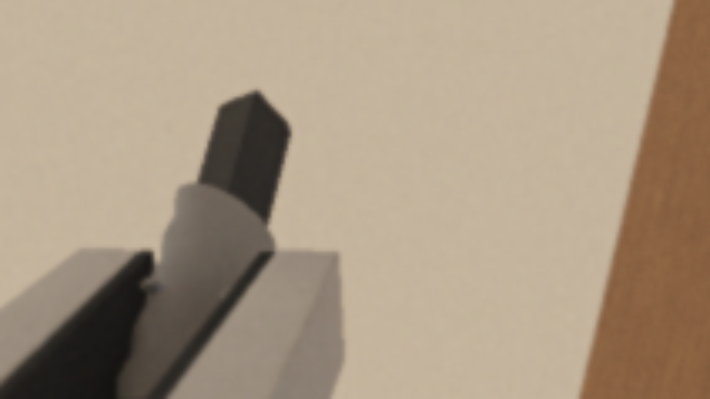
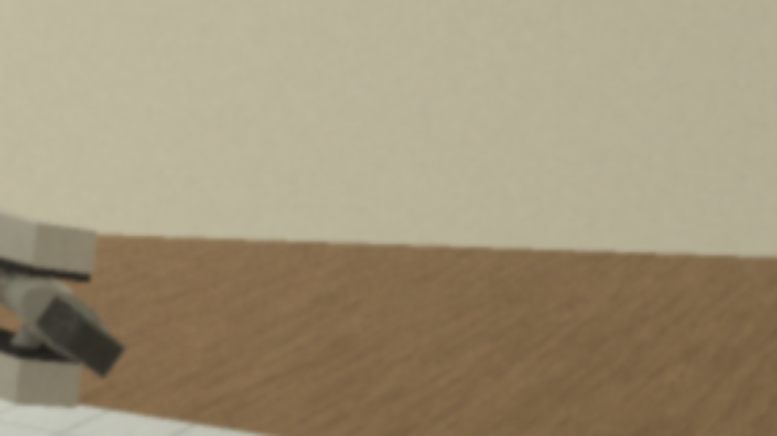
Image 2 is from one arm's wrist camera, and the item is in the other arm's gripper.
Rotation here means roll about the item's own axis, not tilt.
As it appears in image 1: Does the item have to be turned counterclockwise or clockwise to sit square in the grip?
Clockwise

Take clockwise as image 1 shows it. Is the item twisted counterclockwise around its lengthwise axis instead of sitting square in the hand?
Yes

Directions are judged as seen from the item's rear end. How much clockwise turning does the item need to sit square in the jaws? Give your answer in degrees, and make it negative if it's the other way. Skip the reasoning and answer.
27.1

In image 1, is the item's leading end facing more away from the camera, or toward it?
Away

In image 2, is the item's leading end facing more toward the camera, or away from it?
Toward
